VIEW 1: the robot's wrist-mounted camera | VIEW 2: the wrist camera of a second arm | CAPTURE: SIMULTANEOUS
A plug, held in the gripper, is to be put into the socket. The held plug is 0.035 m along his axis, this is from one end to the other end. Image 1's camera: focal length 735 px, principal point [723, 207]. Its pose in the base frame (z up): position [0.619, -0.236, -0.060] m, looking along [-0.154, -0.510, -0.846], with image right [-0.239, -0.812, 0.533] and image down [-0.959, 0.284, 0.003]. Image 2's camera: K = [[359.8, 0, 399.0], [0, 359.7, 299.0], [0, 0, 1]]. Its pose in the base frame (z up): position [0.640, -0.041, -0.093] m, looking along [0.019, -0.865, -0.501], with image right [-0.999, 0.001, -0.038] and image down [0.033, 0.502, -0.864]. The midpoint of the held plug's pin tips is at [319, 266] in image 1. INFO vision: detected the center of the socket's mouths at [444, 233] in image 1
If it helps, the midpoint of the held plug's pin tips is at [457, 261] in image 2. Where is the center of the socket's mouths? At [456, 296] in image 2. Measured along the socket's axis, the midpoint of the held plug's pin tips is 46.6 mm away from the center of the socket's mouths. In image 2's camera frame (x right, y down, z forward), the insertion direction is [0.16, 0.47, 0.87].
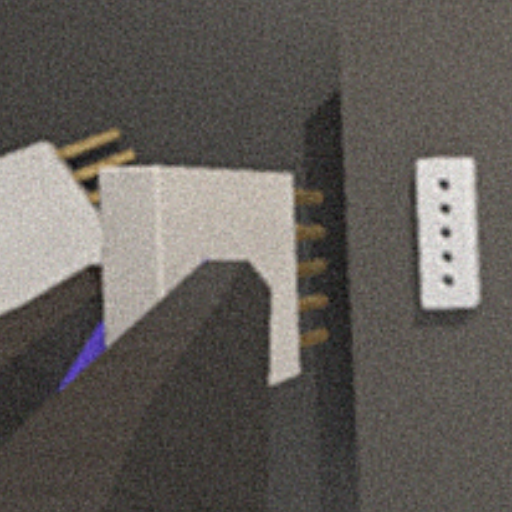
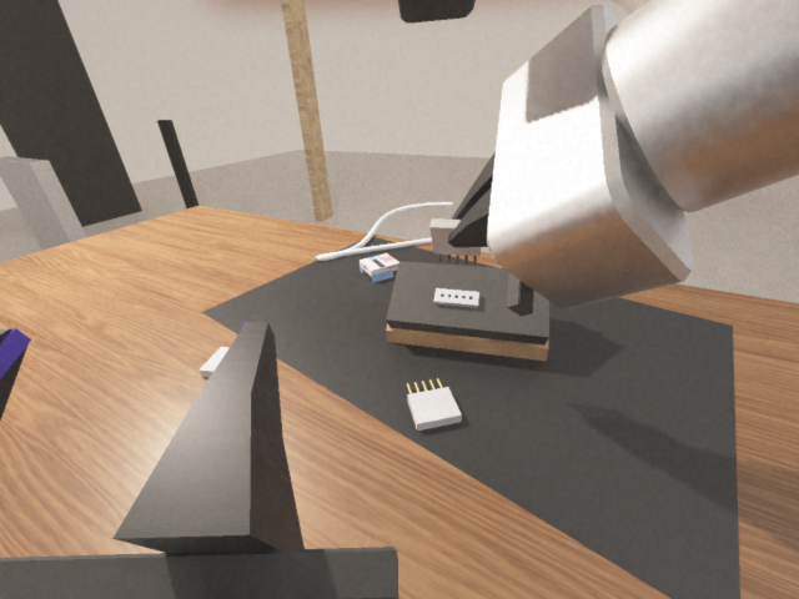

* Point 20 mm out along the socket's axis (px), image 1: [403, 240]
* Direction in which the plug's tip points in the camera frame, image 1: [-0.01, -0.01, 1.00]
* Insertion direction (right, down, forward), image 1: [0.00, -0.02, 1.00]
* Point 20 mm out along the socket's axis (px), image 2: [455, 282]
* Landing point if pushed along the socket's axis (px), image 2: [459, 298]
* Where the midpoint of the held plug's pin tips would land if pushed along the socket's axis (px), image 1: [440, 243]
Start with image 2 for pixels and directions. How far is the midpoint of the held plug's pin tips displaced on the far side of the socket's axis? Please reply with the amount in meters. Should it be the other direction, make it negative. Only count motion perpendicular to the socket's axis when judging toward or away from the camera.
-0.0014
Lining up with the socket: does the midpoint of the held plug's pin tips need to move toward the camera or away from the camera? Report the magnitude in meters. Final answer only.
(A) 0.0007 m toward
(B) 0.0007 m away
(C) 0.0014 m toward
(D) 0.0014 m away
D
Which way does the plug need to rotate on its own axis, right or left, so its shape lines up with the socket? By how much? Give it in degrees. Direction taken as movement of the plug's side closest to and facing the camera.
0°
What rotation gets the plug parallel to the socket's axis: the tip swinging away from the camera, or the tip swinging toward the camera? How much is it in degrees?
0°
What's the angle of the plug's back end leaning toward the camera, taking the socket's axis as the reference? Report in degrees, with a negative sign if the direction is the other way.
0
